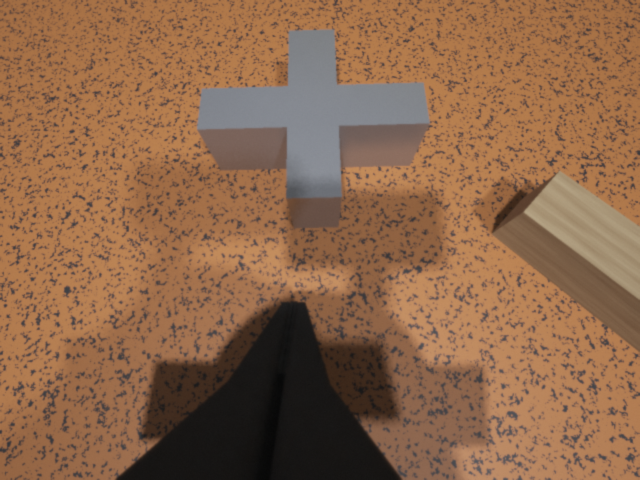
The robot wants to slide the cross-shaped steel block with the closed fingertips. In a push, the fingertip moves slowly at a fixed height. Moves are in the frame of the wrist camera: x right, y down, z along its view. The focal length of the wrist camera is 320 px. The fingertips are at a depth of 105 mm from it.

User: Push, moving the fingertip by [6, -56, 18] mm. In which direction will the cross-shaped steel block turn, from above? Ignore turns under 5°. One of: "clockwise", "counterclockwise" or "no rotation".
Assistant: no rotation
